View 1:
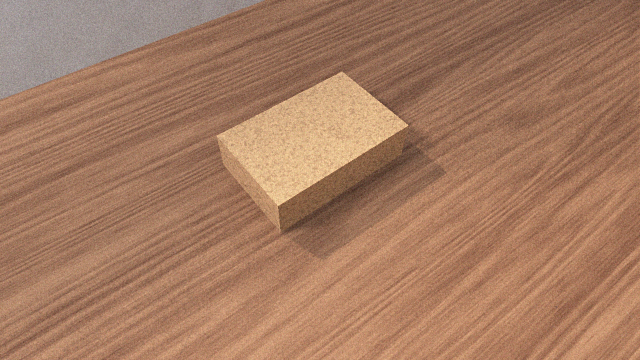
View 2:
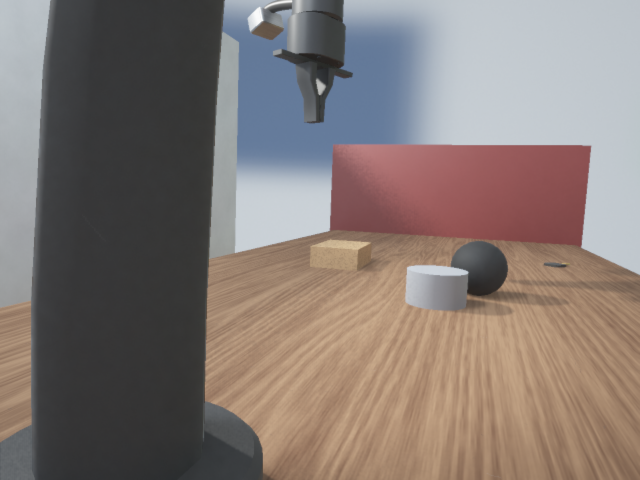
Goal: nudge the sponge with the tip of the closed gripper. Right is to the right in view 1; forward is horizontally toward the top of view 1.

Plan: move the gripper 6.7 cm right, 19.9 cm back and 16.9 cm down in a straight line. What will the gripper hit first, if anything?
The ball
